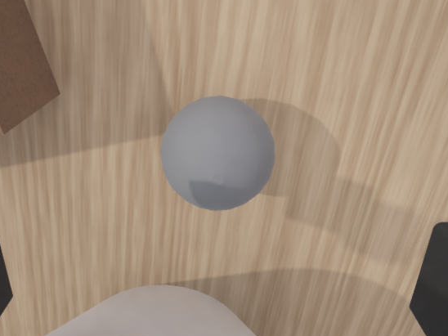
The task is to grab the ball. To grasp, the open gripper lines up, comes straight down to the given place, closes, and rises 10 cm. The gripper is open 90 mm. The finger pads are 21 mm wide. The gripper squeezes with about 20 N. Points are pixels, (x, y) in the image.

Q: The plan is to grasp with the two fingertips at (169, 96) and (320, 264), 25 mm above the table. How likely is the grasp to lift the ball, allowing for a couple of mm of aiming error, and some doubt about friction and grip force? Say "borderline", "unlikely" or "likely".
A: likely
